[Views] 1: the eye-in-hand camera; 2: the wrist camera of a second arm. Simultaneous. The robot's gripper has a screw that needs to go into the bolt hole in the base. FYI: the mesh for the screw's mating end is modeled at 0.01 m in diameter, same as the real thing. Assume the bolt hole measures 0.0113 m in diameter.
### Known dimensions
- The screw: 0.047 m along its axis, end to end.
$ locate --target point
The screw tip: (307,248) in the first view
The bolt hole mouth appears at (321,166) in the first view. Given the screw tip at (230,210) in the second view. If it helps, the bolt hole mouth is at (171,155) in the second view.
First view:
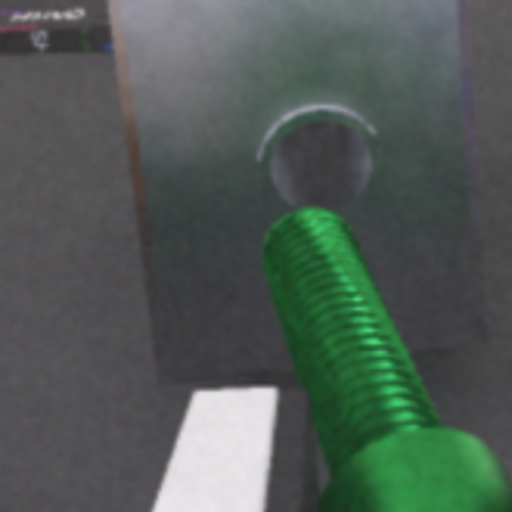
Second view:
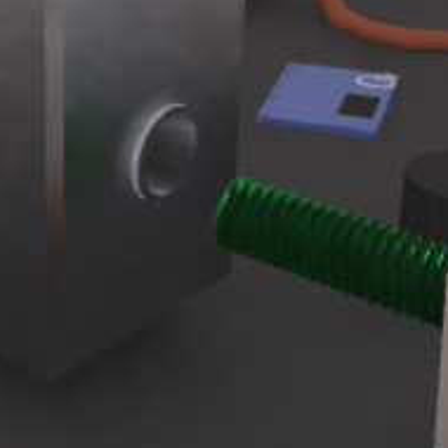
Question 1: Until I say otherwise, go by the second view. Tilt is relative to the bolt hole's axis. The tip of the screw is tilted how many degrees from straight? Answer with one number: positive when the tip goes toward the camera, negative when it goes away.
+8°

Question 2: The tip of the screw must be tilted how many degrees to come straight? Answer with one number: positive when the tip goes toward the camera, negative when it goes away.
-8°

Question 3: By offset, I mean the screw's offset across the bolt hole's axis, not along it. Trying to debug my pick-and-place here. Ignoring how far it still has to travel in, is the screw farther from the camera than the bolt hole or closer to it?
Closer
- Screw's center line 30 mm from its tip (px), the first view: (386,450)
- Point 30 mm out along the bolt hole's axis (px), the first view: (349,318)
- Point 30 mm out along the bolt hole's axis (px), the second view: (369,229)
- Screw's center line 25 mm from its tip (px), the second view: (420,278)
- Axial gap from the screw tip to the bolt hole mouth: 12.0 mm
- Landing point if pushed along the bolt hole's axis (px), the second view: (157,182)
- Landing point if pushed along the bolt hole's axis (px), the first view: (299,193)
